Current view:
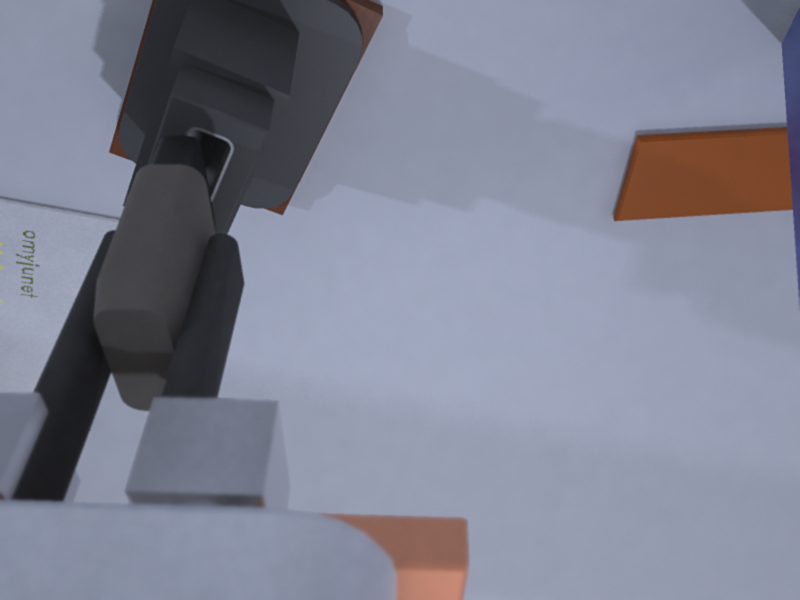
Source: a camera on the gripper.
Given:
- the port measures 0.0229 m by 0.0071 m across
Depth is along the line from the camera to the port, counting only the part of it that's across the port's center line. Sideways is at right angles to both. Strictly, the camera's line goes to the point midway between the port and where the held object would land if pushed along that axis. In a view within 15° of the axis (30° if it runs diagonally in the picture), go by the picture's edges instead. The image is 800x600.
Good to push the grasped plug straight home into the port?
No. Turn the grasped plug 25° clockwise, as seen from its back end. Then guide it straight in.

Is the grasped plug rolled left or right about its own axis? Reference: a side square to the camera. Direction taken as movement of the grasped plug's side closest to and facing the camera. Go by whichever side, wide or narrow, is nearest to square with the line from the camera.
left

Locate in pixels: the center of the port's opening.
(192, 186)

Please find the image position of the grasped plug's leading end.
(190, 191)

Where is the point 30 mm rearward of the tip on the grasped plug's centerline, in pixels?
(155, 319)

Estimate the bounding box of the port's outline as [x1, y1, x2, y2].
[156, 130, 230, 237]

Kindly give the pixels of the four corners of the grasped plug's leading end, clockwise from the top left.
(158, 135), (199, 135), (219, 242), (182, 241)

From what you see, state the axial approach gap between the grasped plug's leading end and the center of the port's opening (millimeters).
1 mm

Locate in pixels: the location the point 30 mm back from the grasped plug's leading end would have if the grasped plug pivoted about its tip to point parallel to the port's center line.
(155, 319)

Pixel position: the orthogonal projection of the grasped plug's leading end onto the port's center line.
(191, 191)

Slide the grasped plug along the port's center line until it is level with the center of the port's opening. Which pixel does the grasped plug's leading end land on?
(192, 186)
